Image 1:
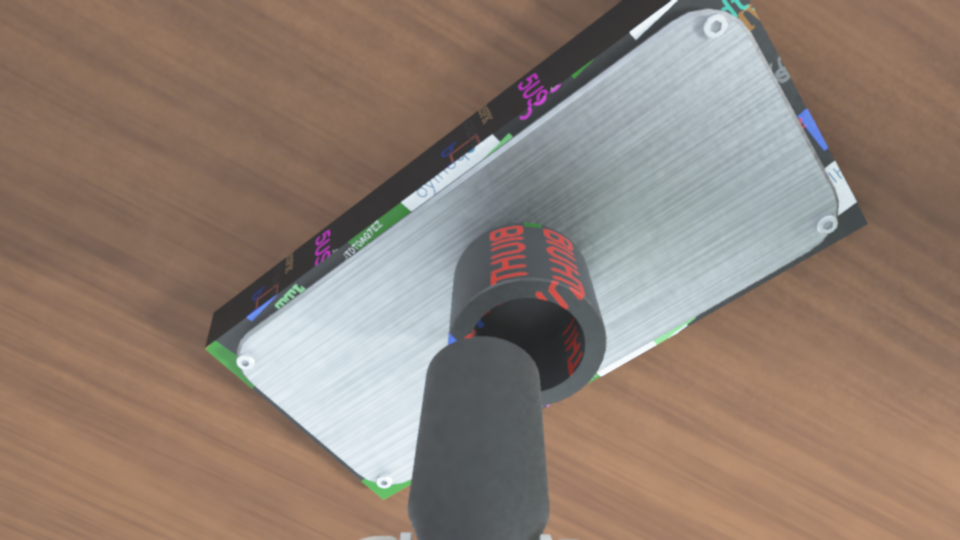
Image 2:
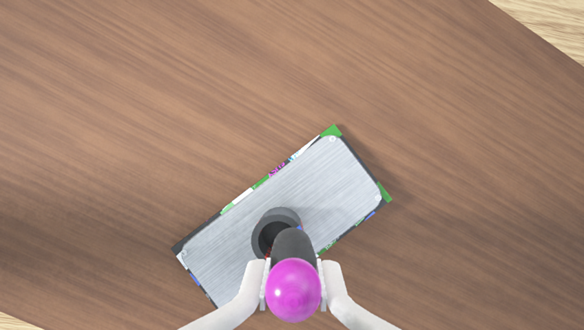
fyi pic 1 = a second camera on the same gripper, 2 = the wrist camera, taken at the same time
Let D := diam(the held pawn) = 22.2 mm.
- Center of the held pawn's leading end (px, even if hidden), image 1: [482, 379]
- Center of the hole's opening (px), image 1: [527, 347]
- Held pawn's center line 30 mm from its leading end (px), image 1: [478, 509]
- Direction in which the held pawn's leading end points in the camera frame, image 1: [0.02, -0.54, 0.84]
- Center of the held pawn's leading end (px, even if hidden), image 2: [292, 246]
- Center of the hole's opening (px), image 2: [277, 240]
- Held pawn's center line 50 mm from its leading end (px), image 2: [293, 285]
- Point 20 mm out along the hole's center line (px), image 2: [274, 252]
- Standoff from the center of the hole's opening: 10.8 mm
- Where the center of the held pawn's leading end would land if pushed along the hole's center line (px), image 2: [292, 241]
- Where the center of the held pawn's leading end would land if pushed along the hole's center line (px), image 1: [482, 347]

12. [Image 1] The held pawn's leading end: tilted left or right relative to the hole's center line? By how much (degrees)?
Right, 1°

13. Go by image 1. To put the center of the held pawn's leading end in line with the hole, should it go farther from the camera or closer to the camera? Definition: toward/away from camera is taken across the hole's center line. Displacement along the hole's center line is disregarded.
Farther

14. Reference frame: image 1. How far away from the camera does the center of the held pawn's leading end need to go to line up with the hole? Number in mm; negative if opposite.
0.6

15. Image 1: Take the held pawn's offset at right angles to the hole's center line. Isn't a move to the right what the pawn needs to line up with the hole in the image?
Yes

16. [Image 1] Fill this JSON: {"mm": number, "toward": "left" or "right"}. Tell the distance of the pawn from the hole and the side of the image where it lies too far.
{"mm": 9.3, "toward": "left"}

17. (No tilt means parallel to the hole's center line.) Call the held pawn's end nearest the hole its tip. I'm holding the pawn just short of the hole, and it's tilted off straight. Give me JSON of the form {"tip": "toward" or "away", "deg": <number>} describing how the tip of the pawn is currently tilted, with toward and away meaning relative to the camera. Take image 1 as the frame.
{"tip": "toward", "deg": 4}

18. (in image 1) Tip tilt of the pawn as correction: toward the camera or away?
As correction, the tip should be tilted 4° away from the camera.
